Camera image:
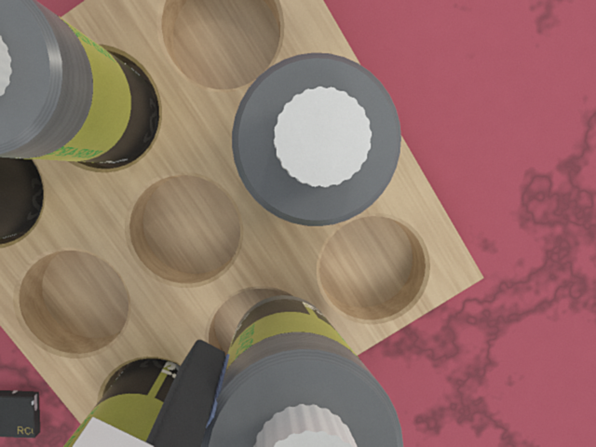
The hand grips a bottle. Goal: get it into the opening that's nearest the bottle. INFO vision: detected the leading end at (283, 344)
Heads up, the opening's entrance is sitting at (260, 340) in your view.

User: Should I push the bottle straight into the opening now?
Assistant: No. Tilt the bottle's tail end 11° further from the camera, pivoting on its leading end. Shift the bottle 10.8 mm to the left and 2.9 mm further from the camera. Then guide it straight in.

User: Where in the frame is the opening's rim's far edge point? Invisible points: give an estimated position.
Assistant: (259, 389)

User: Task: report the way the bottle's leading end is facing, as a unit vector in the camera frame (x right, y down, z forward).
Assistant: [-0.06, 0.03, 1.00]

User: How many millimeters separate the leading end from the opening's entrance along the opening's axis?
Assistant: 10.3 mm

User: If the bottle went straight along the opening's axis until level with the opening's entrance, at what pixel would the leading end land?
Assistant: (282, 335)

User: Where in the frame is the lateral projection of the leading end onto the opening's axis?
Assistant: (259, 349)
